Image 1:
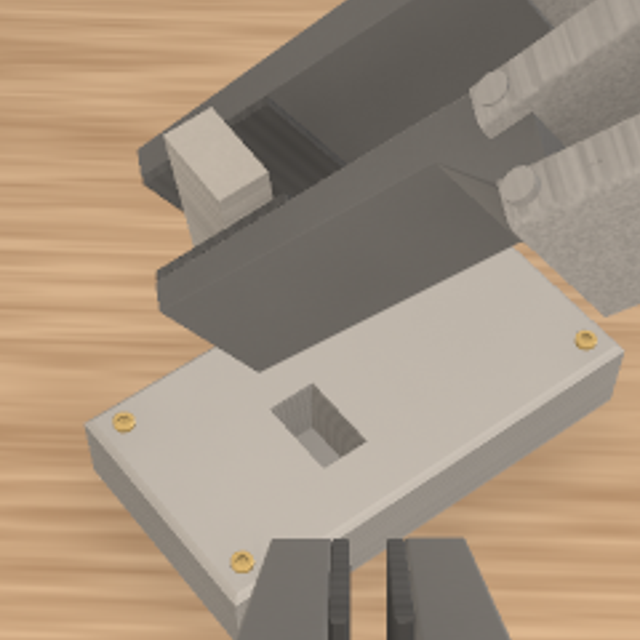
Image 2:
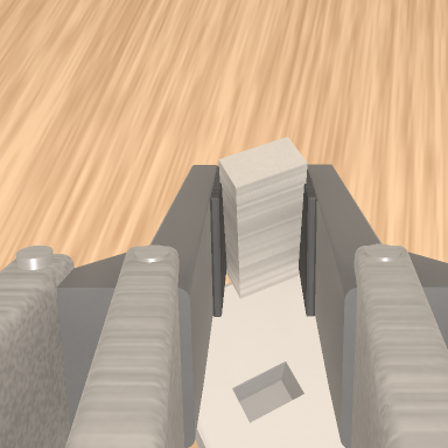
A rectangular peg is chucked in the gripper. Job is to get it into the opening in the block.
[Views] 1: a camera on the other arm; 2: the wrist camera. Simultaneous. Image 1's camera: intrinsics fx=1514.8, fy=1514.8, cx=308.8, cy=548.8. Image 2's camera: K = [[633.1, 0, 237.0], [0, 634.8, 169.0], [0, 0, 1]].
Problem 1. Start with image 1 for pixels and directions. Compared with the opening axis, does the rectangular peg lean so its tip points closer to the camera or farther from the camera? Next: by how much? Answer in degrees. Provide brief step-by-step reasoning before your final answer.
If it were straight, the rectangular peg would be seen about 39° from end-on
It's seen about 36° from end-on
Its top leans 39 - 36 = 3° closer to the camera, so its tip points farther from the camera
Answer: Farther, 3 deg
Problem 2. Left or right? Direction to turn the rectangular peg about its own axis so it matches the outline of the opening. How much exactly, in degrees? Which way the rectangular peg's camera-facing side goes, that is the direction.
Right, 3 deg
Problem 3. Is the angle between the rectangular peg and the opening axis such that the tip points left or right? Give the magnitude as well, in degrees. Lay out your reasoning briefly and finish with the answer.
Tip at (249, 303)
30 mm back along its center line: (221, 180)
If it were straight, that would be at (242, 167)
The difference has a component of 21.7 px left
At about 7.11 px/mm, that's 21.7 / 7.11 = 3.1 mm
Its top leans asin(3.1 / 30) = 6° that way, so its tip points right
Answer: Right, 6 deg
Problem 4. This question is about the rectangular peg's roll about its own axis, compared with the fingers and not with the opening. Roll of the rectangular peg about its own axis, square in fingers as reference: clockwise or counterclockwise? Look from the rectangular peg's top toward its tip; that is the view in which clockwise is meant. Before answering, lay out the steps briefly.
Across its tip, its midline runs from (228, 316) to (270, 291)
Square in the fingers, that would run from (225, 308) to (274, 299)
So it's rolled about 25° counterclockwise
Answer: Counterclockwise
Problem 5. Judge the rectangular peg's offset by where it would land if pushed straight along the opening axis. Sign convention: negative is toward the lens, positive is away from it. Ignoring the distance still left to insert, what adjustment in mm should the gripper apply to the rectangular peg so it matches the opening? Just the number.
5.5
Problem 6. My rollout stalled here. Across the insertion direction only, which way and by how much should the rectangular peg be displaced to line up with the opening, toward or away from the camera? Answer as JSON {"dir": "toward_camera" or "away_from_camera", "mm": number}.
{"dir": "away_from_camera", "mm": 5.5}
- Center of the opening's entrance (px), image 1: (318, 425)
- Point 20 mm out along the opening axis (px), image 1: (318, 358)
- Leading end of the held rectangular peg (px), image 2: (262, 273)
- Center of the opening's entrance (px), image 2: (268, 391)
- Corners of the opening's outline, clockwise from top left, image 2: (232, 388), (285, 361), (304, 393), (249, 423)
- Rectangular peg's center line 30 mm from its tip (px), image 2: (262, 182)
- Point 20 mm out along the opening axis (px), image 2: (274, 362)
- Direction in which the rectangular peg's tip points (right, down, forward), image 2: [0.03, 0.70, 0.71]
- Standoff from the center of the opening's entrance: 41.7 mm
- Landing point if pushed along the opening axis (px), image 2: (253, 347)
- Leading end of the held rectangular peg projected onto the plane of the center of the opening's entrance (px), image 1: (257, 451)
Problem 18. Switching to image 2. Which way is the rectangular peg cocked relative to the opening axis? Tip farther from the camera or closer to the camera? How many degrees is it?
Closer, 6 deg
